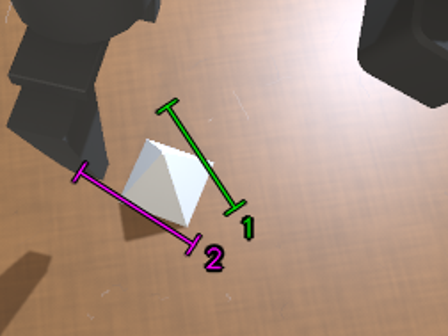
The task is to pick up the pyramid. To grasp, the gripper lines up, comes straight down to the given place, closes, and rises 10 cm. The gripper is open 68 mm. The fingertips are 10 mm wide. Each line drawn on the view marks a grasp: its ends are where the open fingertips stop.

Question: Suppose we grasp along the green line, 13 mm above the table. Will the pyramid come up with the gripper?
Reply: No.
